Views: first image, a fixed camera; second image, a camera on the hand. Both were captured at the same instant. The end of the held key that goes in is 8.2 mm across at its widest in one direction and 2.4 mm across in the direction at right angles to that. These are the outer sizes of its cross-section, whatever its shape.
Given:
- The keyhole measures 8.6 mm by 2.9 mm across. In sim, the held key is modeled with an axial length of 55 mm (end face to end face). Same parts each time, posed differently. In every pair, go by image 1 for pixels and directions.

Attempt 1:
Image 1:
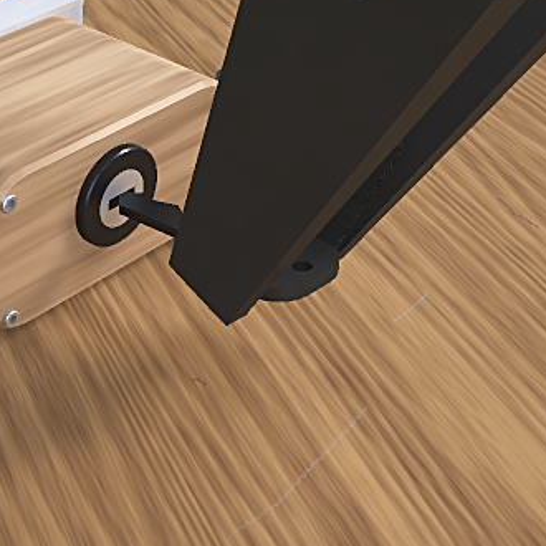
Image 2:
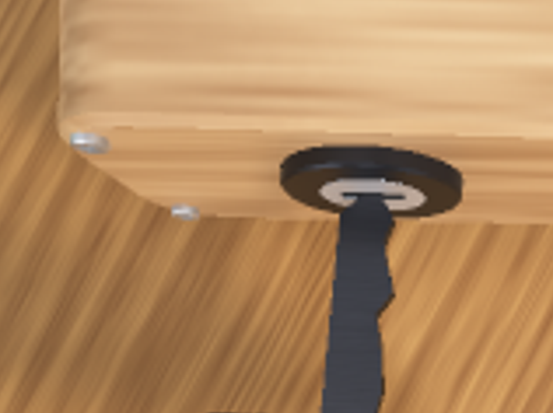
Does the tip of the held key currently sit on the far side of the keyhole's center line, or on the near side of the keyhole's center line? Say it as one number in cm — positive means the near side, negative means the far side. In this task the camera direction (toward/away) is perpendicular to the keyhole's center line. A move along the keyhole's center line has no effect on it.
0.01
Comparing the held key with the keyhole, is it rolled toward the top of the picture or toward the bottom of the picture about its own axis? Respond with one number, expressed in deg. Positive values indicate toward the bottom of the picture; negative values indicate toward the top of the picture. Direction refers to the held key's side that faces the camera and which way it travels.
0
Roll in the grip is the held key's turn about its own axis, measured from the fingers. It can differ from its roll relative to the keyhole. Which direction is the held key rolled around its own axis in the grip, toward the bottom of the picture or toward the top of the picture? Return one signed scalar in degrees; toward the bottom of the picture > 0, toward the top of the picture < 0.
0
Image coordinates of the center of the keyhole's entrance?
(121, 198)
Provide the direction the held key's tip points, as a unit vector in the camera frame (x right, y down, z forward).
[-0.62, -0.36, 0.70]

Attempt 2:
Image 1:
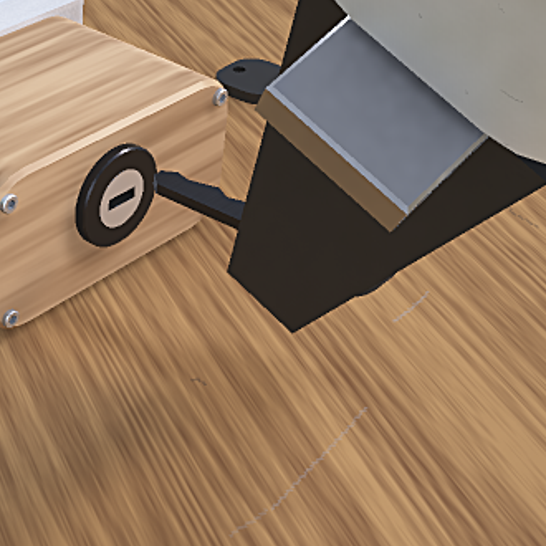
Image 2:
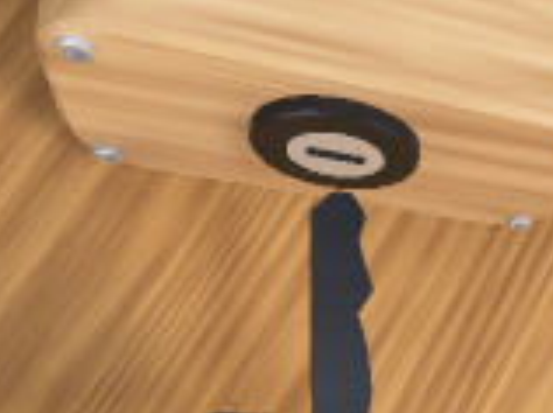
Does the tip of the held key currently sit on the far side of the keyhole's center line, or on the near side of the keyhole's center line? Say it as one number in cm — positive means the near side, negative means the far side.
0.62
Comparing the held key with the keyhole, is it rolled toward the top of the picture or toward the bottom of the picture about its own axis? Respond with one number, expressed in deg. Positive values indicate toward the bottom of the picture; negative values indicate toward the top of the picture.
-3
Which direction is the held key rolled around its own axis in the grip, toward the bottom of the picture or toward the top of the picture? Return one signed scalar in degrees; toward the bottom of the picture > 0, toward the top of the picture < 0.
-22
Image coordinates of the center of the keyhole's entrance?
(121, 198)
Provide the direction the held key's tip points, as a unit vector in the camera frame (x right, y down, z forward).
[-0.71, -0.41, 0.58]

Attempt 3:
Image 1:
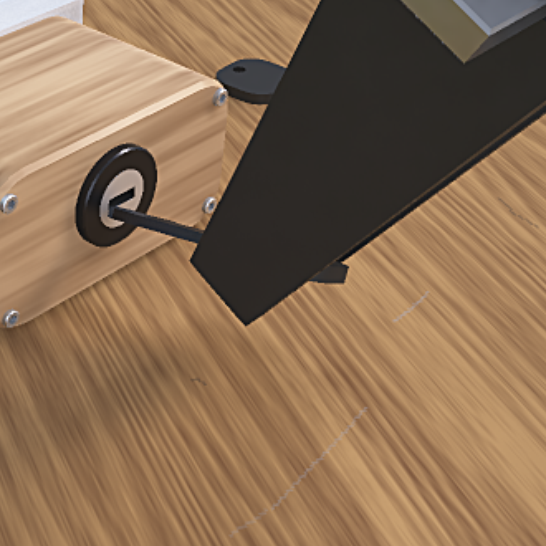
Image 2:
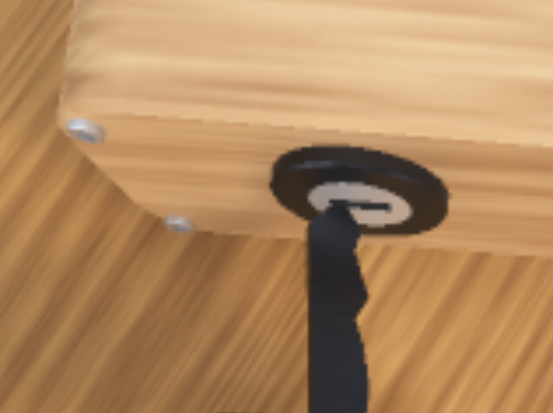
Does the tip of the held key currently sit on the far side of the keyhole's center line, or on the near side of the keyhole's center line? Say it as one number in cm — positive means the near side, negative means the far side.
0.17
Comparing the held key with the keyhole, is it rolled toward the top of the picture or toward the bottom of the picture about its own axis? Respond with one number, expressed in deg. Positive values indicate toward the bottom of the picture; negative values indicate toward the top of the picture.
-28
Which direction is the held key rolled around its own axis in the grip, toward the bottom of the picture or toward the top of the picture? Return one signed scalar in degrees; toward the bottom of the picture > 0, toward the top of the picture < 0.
-28
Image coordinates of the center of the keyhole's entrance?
(121, 198)
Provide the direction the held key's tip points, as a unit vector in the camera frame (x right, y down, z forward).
[-0.75, -0.28, 0.60]

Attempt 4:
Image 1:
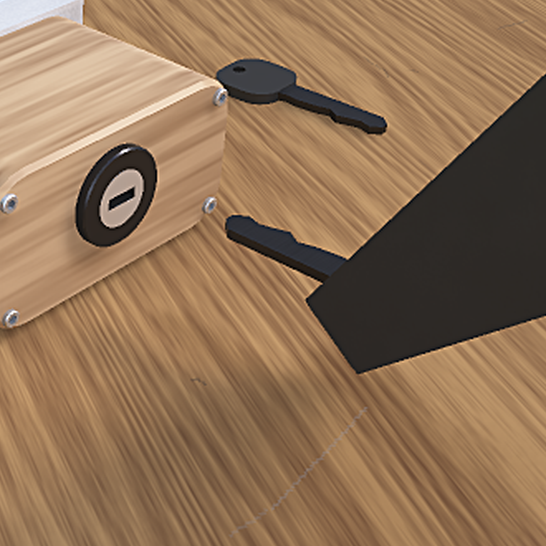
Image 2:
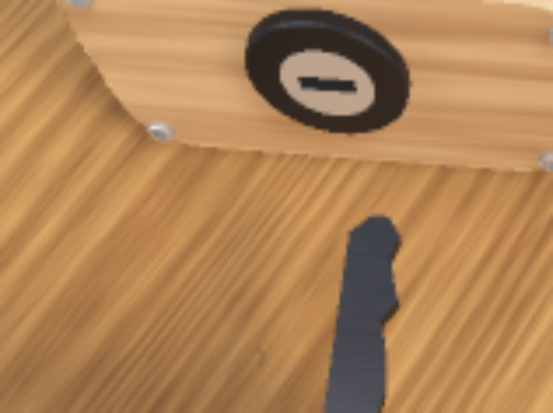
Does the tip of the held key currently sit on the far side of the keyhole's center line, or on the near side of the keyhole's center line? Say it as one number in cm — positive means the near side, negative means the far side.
-0.84
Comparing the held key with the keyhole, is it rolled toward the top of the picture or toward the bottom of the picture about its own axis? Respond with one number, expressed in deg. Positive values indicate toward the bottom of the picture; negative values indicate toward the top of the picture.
0
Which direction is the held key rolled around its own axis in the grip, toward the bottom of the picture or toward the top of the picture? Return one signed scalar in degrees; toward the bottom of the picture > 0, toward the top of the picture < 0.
0
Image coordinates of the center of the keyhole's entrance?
(121, 198)
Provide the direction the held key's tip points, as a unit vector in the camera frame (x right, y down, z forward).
[-0.66, -0.41, 0.63]

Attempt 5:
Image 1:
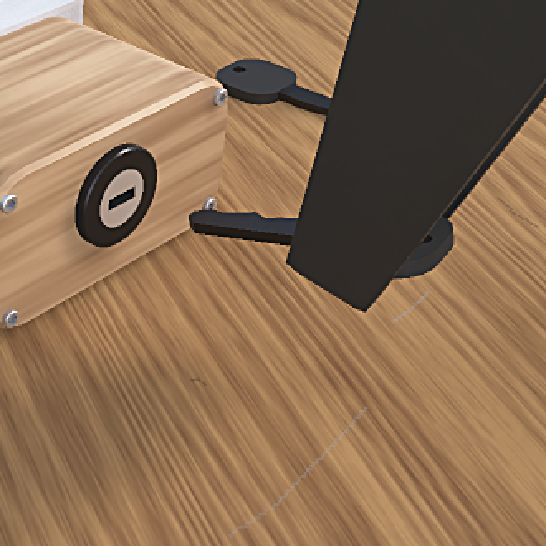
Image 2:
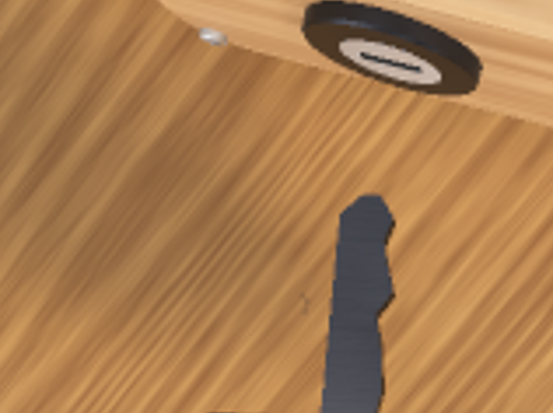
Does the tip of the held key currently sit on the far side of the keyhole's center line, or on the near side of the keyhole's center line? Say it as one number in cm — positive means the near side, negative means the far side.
-0.01
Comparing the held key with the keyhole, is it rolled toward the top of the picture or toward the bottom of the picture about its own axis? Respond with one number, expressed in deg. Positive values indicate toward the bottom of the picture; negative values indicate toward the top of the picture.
0
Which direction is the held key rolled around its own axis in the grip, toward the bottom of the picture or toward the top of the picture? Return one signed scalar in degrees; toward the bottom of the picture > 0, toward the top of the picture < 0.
0
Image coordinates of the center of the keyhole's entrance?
(121, 198)
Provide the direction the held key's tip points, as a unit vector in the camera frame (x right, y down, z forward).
[-0.76, -0.15, 0.64]

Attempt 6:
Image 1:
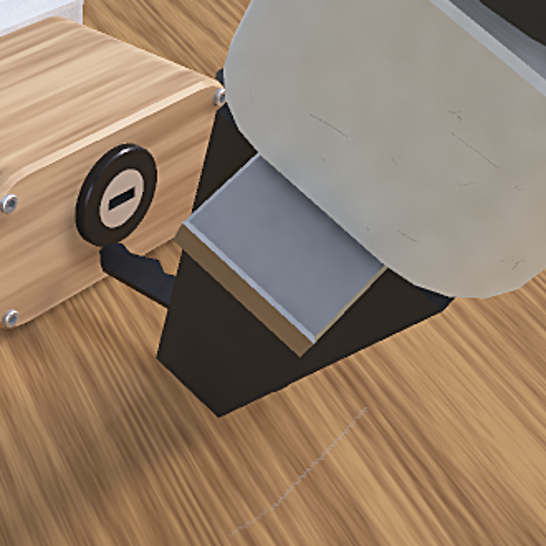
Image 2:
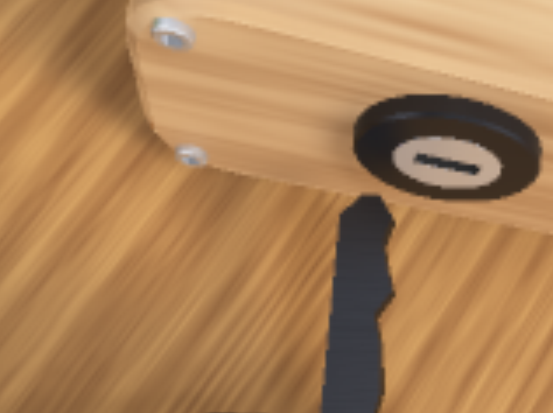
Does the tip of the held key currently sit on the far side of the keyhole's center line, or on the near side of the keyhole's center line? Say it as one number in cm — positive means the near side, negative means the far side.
0.02
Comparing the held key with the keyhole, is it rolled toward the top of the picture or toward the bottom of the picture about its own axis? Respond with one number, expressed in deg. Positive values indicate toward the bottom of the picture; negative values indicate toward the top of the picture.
22
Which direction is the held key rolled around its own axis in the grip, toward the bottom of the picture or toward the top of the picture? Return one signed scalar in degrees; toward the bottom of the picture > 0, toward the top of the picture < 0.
5
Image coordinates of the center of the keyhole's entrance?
(121, 198)
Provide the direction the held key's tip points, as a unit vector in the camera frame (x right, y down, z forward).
[-0.66, -0.44, 0.61]
